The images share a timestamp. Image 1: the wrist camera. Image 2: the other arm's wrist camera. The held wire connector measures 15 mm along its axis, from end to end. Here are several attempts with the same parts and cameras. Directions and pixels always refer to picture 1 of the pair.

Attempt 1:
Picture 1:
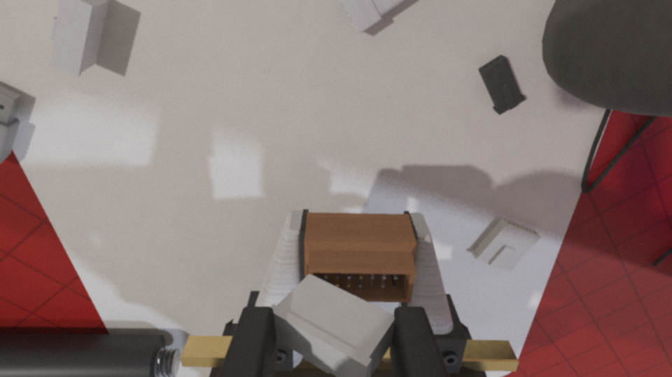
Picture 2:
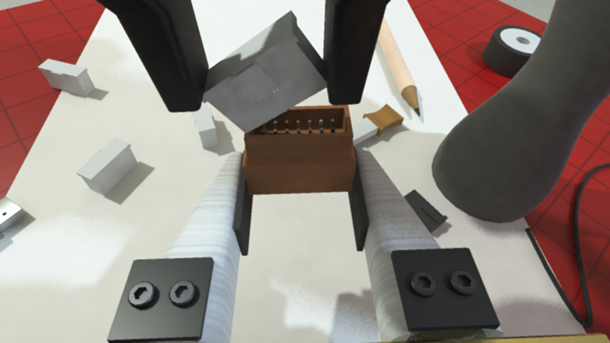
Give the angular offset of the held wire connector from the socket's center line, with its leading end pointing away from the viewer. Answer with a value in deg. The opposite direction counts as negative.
+4

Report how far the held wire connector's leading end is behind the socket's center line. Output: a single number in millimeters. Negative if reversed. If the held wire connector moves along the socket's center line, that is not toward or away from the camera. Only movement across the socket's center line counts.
-0.6

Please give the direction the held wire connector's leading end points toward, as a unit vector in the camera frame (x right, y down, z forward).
[0.55, -0.43, 0.71]

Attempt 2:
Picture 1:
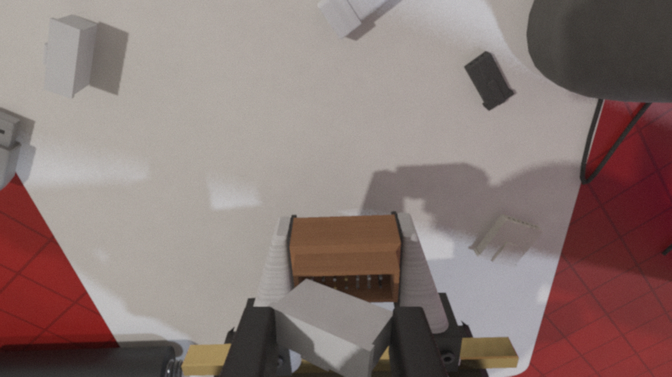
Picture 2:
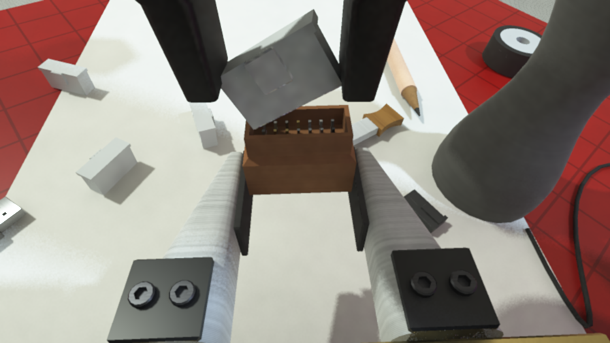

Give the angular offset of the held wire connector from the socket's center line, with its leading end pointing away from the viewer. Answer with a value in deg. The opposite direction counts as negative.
+15

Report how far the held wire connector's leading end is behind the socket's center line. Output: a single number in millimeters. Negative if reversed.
+0.1

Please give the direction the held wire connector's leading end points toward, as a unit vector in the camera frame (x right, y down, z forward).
[0.50, -0.26, 0.82]

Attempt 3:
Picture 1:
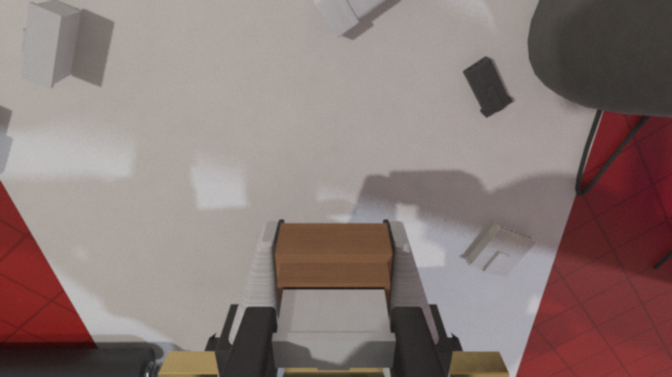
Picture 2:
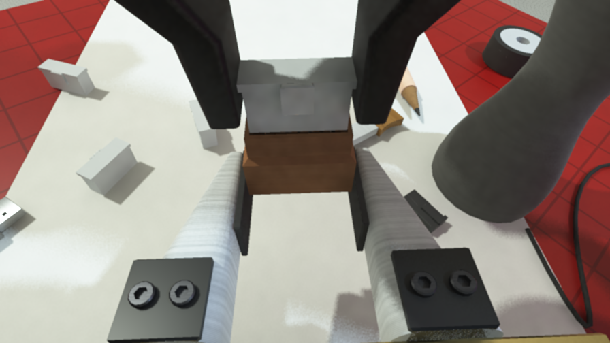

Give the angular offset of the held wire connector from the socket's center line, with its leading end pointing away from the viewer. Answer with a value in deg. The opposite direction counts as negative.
0

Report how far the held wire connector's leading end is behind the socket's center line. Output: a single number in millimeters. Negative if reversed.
0.0

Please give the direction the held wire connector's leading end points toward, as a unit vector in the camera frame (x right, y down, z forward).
[0.00, -0.52, 0.85]

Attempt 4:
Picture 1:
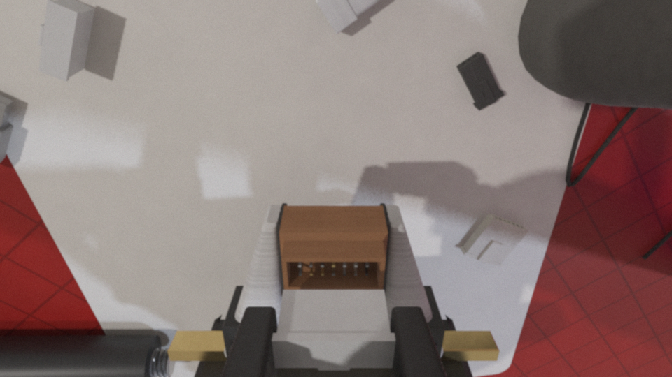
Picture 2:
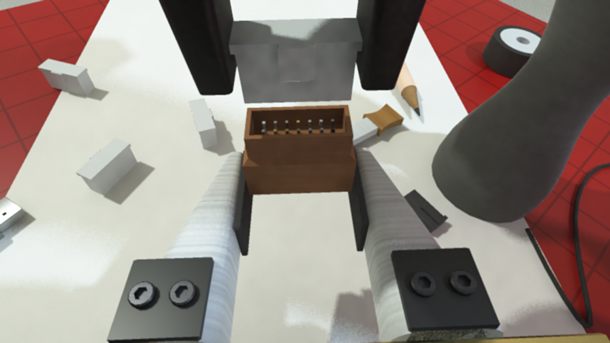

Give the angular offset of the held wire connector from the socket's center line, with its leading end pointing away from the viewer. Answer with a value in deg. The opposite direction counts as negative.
0

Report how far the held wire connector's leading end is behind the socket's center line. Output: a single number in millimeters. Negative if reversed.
-0.2

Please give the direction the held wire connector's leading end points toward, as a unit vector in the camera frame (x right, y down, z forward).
[0.00, -0.52, 0.85]

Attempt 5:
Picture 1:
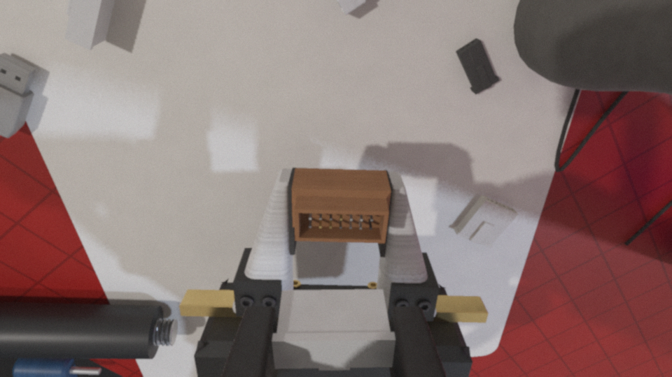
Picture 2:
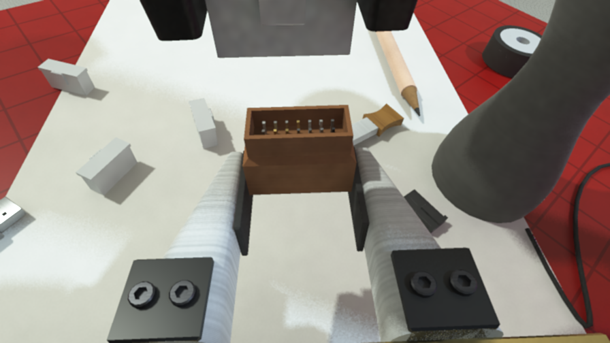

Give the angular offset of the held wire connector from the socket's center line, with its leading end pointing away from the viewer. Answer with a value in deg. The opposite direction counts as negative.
0

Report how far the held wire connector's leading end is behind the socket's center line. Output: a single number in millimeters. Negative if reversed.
+4.5

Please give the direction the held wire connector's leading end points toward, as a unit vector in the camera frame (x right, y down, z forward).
[-0.02, -0.51, 0.86]

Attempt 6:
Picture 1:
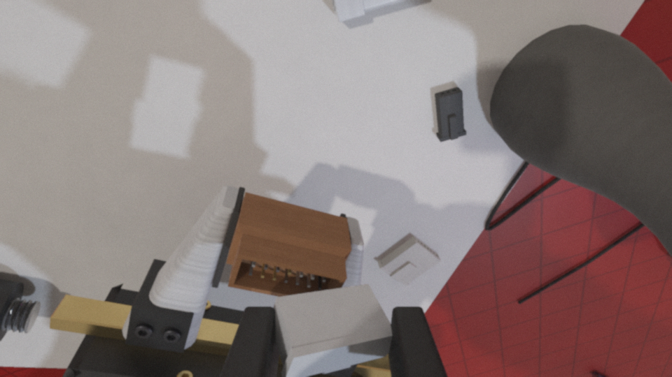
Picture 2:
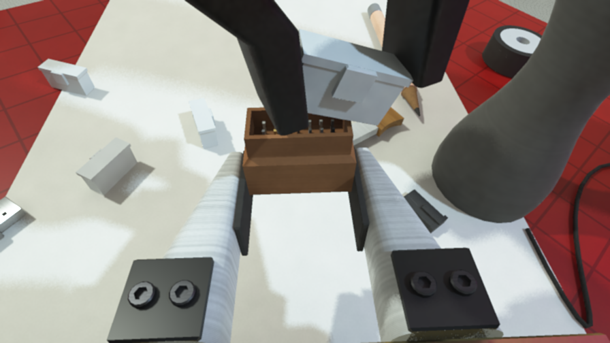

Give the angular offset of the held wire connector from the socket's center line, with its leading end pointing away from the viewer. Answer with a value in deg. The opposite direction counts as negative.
-5

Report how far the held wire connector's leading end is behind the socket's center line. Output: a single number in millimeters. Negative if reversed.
+2.0

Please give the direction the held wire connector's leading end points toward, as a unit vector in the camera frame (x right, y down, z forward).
[-0.37, -0.61, 0.70]
